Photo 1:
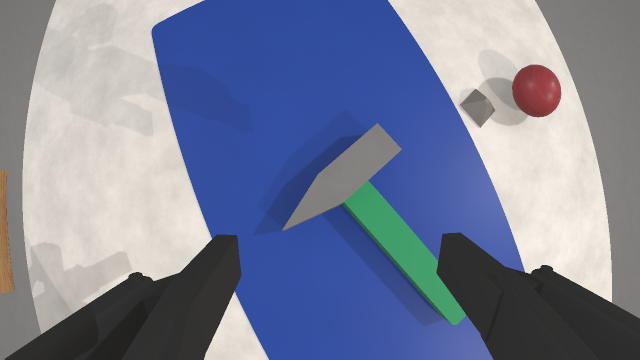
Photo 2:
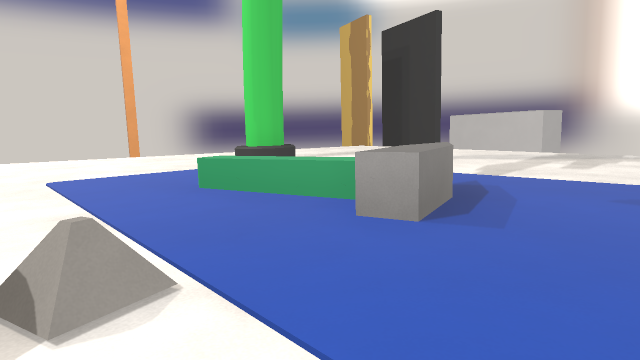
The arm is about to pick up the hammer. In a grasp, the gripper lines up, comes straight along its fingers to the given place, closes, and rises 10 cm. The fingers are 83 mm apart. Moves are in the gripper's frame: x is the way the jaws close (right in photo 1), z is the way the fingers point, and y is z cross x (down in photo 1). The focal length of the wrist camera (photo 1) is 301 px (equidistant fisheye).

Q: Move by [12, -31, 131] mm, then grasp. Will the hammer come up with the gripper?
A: No

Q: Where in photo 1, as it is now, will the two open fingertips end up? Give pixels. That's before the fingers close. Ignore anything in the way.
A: [292, 148] and [394, 149]

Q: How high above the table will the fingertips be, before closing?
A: 28 mm

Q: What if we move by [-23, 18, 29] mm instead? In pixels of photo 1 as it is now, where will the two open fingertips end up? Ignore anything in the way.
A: [214, 261] and [372, 264]

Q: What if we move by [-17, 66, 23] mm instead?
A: [233, 337] and [377, 338]

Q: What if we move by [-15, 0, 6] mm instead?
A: [210, 249] and [403, 250]

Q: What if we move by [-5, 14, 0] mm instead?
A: [230, 284] and [423, 283]

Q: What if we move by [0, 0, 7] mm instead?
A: [243, 249] and [433, 247]

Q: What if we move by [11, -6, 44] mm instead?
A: [279, 211] and [430, 210]

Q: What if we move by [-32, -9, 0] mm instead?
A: [167, 233] and [368, 237]
